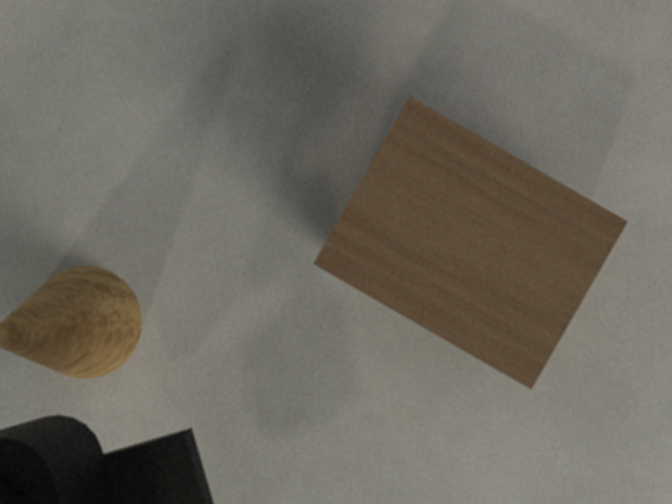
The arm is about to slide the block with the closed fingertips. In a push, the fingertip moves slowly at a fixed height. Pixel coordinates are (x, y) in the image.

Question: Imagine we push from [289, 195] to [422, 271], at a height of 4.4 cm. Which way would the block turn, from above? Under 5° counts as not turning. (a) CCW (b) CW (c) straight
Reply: a

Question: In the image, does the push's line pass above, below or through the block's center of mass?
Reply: Below it

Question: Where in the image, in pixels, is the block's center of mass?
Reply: [464, 245]

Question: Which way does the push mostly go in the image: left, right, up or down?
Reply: right
